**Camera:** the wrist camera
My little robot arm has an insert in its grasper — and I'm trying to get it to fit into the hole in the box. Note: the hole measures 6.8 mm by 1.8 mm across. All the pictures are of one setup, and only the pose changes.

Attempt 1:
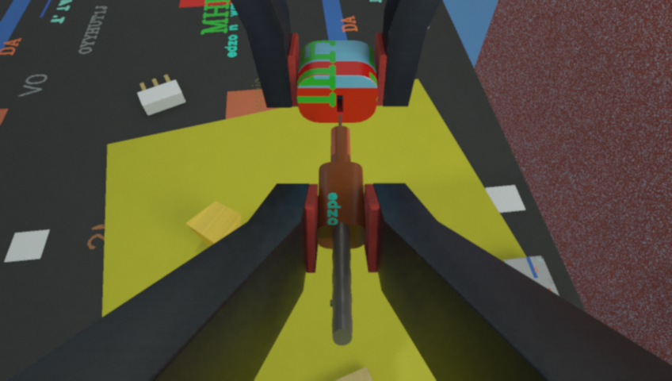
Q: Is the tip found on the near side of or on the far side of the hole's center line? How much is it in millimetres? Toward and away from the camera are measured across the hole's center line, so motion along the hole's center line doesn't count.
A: 0 mm
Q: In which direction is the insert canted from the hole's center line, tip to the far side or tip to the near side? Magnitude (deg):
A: 0.0°
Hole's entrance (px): (339, 104)

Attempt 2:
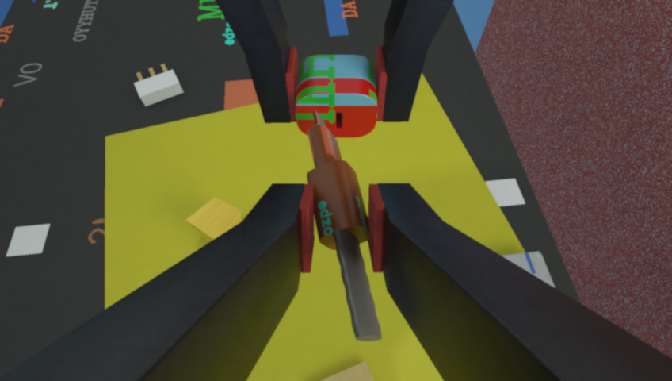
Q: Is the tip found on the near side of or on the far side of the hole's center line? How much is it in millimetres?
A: 5 mm to the near side
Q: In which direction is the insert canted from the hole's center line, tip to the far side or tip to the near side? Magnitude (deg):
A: 2.9° to the near side
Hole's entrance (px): (339, 120)
